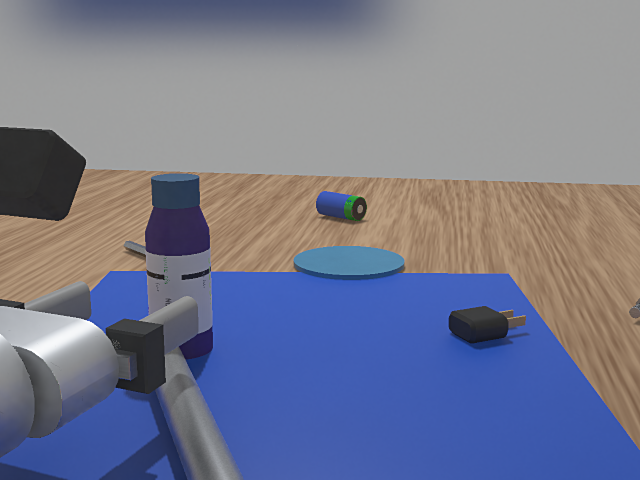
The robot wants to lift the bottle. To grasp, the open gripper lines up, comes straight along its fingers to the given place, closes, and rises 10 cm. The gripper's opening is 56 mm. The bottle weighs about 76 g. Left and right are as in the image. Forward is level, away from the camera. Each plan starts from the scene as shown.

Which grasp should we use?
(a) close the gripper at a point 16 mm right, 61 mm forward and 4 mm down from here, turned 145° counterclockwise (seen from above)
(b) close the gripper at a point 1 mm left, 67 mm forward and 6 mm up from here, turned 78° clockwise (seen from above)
(a)
